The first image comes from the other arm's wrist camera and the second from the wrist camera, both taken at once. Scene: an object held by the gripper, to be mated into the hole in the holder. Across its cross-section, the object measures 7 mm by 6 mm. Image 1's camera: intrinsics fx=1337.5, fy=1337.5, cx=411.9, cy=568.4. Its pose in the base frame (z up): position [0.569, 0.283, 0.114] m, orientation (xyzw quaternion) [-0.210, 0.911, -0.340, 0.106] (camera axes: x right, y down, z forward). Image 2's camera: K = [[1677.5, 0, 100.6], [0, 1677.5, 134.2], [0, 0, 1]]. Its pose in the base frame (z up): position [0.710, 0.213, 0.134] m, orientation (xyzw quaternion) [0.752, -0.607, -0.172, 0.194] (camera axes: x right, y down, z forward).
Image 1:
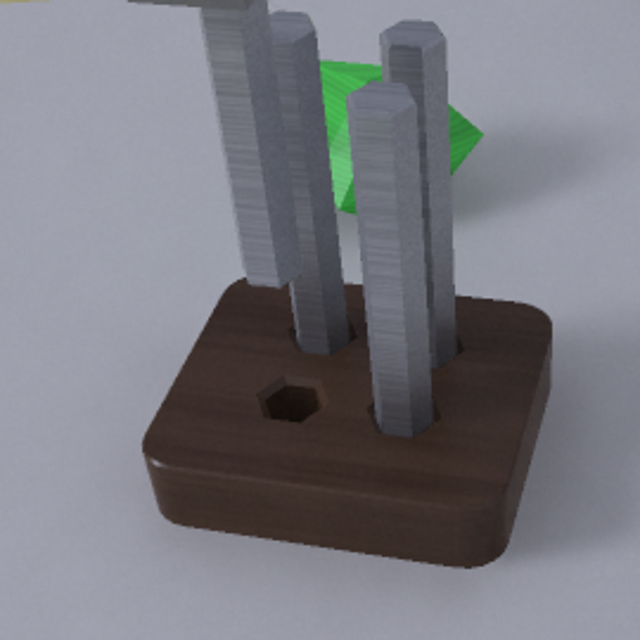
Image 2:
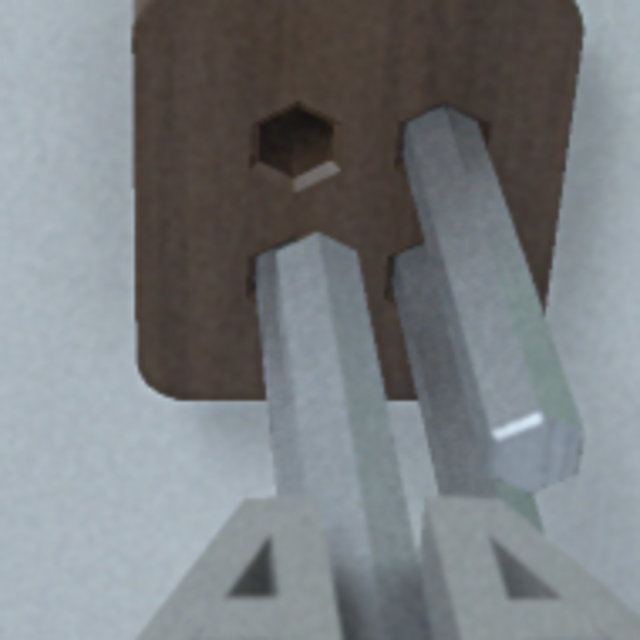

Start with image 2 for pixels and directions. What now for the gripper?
It's lined up and straight, so guide it straight in.

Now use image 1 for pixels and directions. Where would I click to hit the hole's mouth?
x=292, y=398

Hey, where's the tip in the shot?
x=273, y=272

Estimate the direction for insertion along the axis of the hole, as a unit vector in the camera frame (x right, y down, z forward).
[0.05, 0.66, 0.75]

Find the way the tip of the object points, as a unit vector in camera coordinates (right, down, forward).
[0.05, 0.66, 0.75]

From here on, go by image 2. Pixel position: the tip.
x=314, y=267

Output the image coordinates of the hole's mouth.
x=296, y=147

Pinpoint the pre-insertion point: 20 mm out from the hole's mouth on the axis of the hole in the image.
x=317, y=282

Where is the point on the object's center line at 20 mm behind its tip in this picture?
x=342, y=439

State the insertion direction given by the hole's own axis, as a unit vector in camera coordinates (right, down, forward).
[0.02, -0.50, 0.87]

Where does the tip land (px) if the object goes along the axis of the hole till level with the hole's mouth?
x=296, y=147

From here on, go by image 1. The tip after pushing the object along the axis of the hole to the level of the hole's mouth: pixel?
x=292, y=398
